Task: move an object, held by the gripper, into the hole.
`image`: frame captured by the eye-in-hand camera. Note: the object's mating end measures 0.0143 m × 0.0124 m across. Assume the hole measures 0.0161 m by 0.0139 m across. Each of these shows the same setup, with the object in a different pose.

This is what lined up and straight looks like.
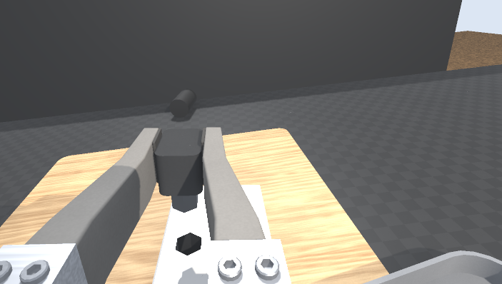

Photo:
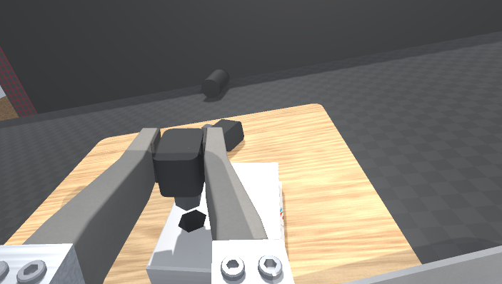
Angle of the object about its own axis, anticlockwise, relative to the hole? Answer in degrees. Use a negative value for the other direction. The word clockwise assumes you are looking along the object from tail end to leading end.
+5
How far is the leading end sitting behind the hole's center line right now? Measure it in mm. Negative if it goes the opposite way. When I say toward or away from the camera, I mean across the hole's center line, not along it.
+1.5
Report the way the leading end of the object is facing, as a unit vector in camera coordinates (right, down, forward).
[0.05, 0.88, 0.47]

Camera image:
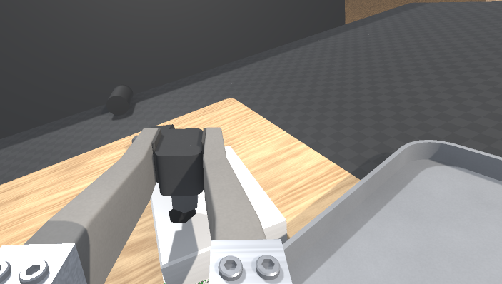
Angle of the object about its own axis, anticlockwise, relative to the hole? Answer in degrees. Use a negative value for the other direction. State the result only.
-17
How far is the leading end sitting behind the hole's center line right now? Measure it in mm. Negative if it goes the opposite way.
-3.0
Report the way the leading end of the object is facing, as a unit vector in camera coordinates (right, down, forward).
[0.00, 0.92, 0.40]
